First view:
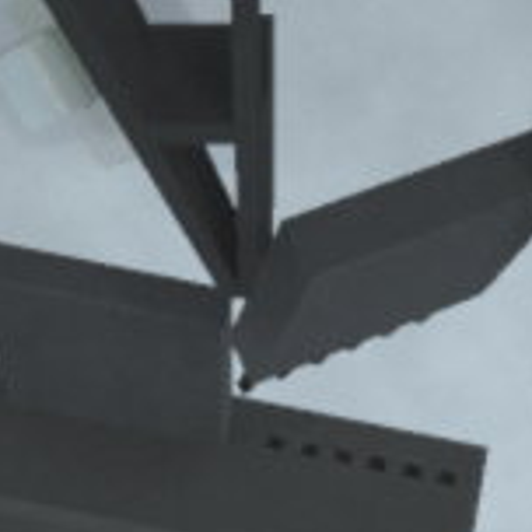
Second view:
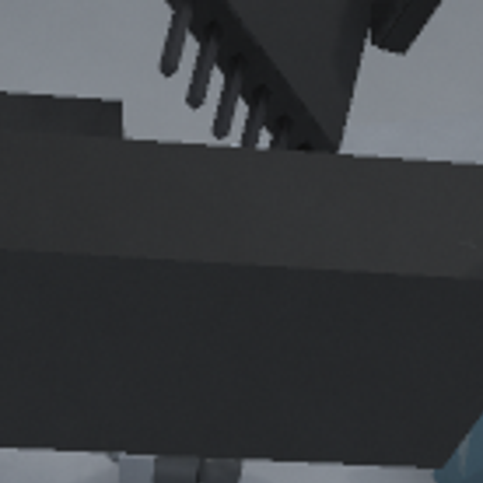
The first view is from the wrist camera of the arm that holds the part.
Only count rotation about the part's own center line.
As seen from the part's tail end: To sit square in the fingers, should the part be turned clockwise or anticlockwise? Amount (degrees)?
clockwise, 26°

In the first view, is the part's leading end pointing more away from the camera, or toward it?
away
